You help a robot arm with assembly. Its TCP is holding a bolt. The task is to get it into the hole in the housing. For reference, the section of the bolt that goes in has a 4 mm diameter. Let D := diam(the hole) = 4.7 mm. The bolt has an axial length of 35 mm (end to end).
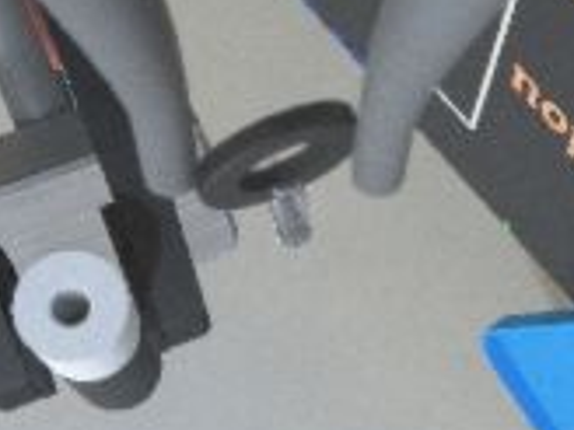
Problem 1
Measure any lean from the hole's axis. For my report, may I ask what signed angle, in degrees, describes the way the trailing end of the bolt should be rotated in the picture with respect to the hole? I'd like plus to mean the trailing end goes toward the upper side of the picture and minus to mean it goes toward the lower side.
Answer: -2°

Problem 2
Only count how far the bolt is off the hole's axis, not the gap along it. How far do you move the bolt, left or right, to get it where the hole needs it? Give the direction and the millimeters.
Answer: 27 mm left

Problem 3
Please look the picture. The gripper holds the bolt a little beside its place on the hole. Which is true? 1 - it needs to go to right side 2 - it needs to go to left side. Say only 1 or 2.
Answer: 2

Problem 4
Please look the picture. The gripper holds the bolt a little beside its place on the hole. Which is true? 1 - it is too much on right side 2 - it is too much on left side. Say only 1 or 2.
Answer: 1

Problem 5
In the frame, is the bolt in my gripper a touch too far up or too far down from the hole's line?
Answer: up

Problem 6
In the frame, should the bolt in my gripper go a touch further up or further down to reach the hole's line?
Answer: down

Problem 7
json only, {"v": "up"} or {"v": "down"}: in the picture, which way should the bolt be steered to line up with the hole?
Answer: {"v": "down"}

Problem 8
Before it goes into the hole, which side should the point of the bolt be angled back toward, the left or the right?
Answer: It should be angled back toward the left.

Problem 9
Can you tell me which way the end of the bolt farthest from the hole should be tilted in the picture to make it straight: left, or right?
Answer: Right
